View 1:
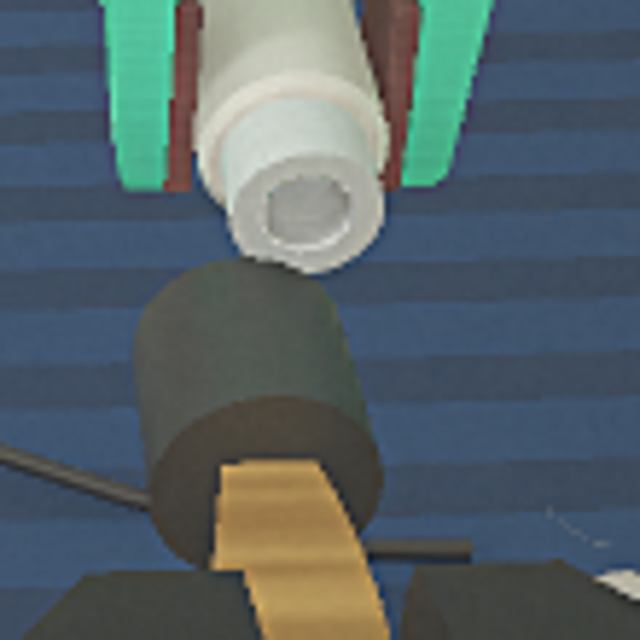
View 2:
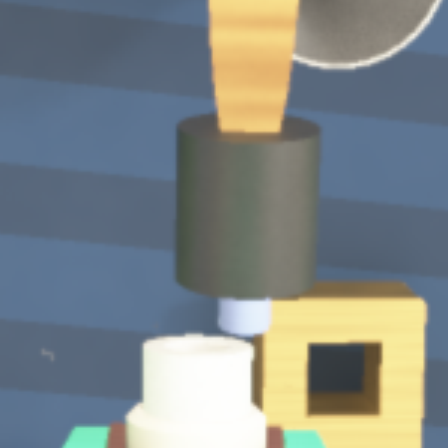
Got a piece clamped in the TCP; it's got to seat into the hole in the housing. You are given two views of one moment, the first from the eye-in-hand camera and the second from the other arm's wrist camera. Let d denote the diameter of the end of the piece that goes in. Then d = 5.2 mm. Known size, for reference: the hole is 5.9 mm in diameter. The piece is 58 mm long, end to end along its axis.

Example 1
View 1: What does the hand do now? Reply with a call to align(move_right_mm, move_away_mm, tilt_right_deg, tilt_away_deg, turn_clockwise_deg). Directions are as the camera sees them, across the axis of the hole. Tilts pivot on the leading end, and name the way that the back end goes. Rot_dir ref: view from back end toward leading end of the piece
align(6.3, -6.4, -2, 9, 0)
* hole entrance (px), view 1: [307, 214]
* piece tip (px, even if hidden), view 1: [229, 306]
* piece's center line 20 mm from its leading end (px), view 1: [265, 486]
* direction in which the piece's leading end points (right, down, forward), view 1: [0.02, -0.46, 0.89]
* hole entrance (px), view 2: [197, 345]
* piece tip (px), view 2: [244, 326]
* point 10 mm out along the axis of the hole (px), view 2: [199, 241]
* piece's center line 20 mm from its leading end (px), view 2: [249, 132]
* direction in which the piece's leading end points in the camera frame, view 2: [-0.03, 0.97, 0.23]
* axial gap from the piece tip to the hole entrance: 0.06 cm
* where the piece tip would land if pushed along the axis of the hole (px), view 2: [243, 332]
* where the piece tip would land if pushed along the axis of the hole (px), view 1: [228, 300]
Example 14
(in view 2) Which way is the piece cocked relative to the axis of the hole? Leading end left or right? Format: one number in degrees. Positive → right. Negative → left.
0
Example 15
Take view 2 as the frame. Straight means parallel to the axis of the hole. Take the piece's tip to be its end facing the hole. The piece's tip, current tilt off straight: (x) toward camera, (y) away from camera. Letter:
y
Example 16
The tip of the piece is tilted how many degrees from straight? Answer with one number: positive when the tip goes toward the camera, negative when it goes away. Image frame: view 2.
-9°
